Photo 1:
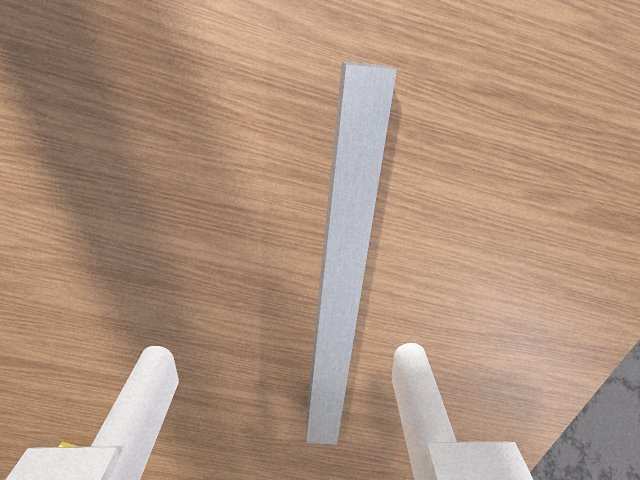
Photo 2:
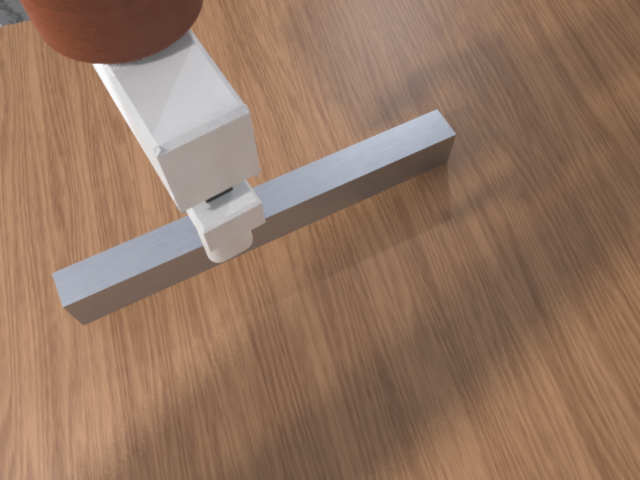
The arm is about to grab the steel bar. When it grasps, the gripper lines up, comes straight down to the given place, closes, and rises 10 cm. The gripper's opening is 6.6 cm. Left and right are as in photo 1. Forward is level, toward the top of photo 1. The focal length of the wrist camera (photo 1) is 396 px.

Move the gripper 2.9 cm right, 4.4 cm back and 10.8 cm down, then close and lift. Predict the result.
It's held firmly, and lifts cleanly.
